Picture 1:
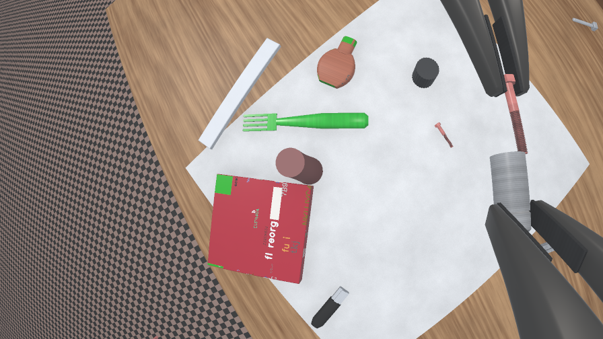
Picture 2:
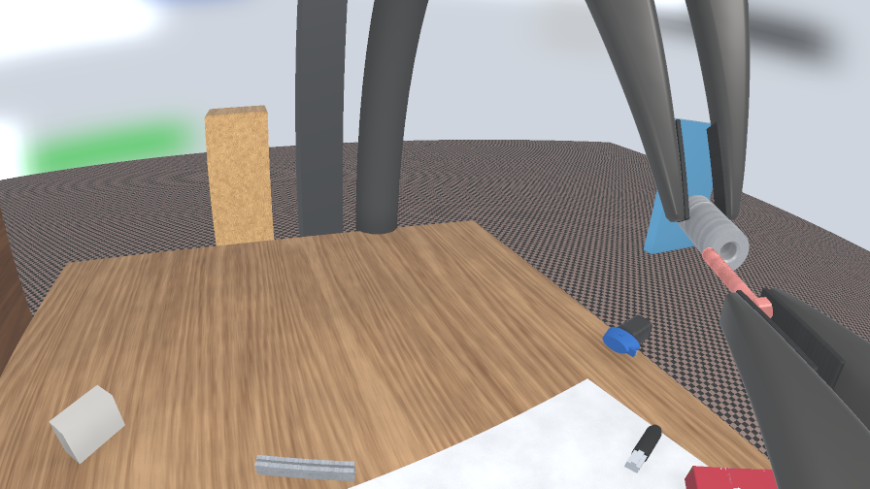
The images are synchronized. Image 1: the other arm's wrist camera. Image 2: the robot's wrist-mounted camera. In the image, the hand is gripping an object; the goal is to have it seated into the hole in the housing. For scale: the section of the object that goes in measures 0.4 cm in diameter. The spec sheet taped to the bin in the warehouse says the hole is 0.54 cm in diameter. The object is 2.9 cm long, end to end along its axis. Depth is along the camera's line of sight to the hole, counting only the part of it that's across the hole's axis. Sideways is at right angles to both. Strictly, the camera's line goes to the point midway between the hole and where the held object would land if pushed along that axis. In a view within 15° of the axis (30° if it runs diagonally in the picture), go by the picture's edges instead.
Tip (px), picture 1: [523, 154]
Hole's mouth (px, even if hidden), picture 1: [507, 155]
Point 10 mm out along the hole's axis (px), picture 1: [503, 126]
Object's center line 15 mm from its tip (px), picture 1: [514, 113]
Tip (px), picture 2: [707, 253]
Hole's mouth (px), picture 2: [729, 252]
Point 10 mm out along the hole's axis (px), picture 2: [745, 271]
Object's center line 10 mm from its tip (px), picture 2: [724, 272]
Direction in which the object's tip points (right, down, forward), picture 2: [0.04, -0.46, 0.88]
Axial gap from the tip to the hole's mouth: 0 mm
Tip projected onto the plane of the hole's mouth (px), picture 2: [707, 252]
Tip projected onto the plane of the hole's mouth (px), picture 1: [523, 154]
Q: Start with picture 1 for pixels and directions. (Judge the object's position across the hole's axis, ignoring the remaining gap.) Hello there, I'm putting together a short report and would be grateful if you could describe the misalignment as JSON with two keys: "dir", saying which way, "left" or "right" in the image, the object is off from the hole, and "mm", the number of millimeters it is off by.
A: {"dir": "right", "mm": 6}
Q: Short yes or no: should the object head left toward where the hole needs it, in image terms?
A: Yes
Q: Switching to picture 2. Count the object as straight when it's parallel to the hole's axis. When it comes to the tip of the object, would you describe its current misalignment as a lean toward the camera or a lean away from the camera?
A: Toward
